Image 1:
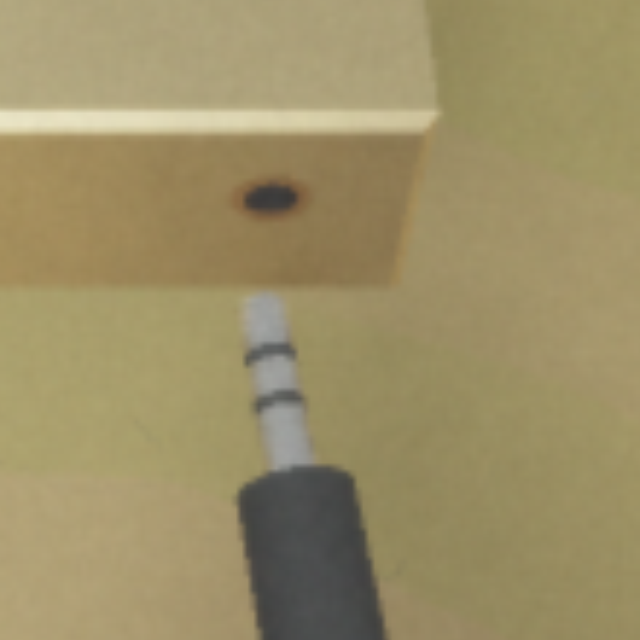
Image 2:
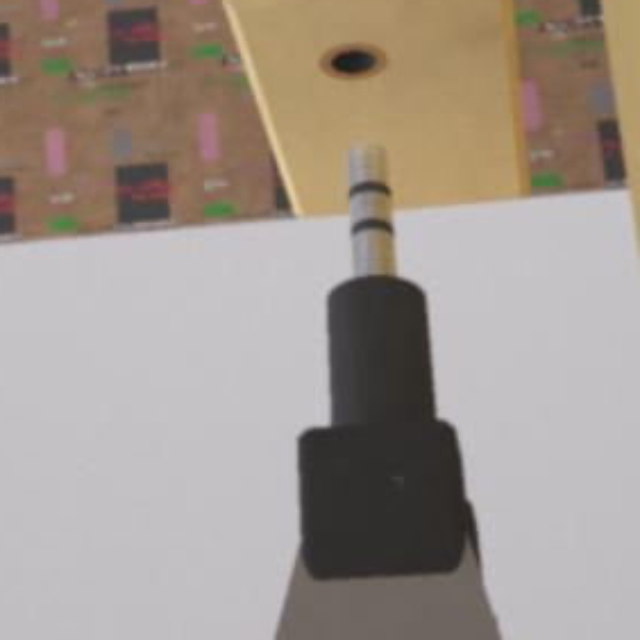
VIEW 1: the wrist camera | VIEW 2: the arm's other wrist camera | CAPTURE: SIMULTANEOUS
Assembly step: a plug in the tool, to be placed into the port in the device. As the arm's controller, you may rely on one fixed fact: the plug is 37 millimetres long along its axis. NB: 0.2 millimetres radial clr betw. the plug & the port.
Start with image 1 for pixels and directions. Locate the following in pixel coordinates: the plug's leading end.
(259, 300)

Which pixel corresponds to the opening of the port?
(271, 198)

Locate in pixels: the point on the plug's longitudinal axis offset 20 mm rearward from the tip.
(312, 581)

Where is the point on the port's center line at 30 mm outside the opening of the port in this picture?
(296, 612)

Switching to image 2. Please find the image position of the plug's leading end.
(367, 150)

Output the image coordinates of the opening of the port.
(353, 61)

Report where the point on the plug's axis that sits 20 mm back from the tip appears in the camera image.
(381, 373)

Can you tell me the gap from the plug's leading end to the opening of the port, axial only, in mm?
7.9 mm

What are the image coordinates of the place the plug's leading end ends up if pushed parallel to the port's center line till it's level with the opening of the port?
(361, 68)

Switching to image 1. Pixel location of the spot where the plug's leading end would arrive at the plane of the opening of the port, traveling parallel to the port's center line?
(254, 202)

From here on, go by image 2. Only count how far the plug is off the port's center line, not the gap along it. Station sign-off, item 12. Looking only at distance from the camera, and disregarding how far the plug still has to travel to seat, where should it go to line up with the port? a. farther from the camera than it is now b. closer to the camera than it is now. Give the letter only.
b

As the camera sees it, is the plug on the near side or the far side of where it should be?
the far side

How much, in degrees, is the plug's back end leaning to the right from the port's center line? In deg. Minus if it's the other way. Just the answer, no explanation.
-0.5

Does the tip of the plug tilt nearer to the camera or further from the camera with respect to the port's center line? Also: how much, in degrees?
further, 6.7 degrees

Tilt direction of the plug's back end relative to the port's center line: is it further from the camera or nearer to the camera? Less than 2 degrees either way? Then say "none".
nearer

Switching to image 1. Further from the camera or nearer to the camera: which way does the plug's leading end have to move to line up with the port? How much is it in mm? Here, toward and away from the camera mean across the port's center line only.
nearer, 0.4 mm

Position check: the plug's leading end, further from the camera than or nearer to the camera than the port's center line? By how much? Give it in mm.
further, 0.4 mm

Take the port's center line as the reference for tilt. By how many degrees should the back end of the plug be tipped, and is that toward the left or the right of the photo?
6.7°, toward the left.
